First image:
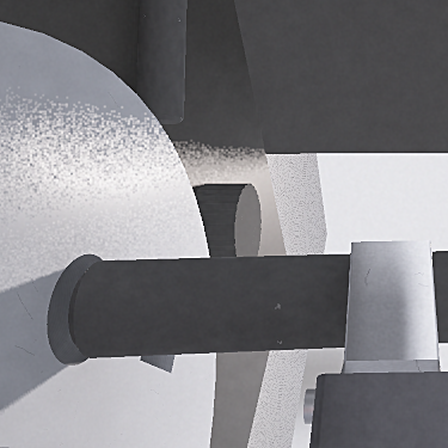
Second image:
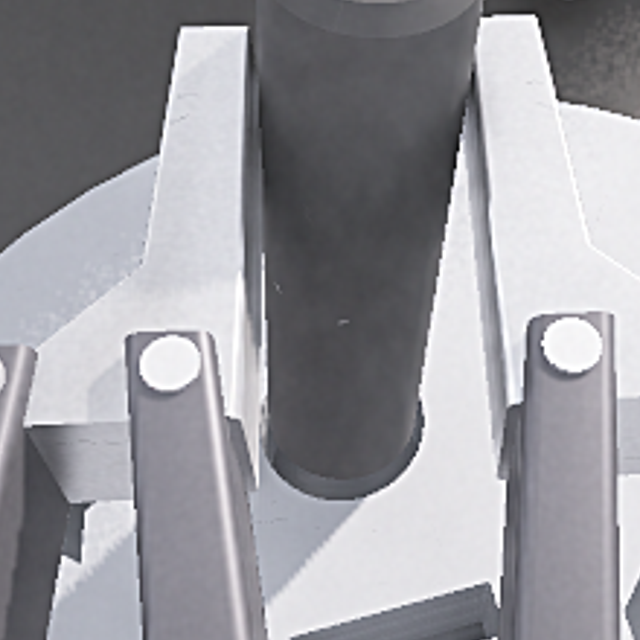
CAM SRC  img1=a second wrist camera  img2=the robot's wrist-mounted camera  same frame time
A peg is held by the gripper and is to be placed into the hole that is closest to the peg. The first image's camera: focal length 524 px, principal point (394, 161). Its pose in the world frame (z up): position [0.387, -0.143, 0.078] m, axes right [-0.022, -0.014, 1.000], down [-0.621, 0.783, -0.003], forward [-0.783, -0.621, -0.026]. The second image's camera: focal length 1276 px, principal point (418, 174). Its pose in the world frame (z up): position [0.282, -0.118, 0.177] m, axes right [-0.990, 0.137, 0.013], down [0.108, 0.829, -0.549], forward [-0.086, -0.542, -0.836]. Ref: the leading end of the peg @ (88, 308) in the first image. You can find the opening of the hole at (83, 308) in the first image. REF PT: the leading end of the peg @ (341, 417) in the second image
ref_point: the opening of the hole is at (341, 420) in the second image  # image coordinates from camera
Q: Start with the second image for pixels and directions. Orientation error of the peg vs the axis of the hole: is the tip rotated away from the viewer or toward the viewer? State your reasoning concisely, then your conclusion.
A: If it were straight, the peg would be seen about 23° from end-on
It's seen about 27° from end-on
Its tail end leans 27 - 23 = 4° away from the viewer, so its tip points toward the viewer
=> toward
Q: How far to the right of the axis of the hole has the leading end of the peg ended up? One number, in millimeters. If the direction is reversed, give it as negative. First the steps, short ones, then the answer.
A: Tip at (341, 417), hole at (341, 420)
Gap along the axis ≈ 1.0 mm
Pushed straight in, it lands at (342, 420)
Its miss has a component of 0.5 px to the right
Scale that way ≈ 7.19 px/mm
Offset = 0.5 / 7.19 = 0.1 mm
=> +0.1
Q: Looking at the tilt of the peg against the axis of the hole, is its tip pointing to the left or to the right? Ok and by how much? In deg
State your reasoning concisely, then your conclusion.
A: Tip at (341, 417)
50 mm back along its center line: (356, 202)
If it were straight, that would be at (324, 234)
The difference has a component of 35.3 px to the right
At about 9.35 px/mm, that's 35.3 / 9.35 = 3.8 mm
Its tail end leans asin(3.8 / 50) = 4° that way, so its tip points to the left
=> left, 4 degrees
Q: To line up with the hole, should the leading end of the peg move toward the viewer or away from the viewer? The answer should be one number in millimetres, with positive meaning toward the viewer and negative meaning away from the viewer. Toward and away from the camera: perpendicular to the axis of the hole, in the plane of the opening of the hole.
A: 0.0
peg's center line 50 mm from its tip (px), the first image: (322, 300)
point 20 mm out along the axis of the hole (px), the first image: (175, 308)
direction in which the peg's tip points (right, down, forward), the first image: [-1.00, 0.01, -0.08]
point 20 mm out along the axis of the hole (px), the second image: (335, 359)
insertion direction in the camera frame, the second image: [-0.01, 0.55, 0.84]
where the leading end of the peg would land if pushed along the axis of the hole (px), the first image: (83, 308)
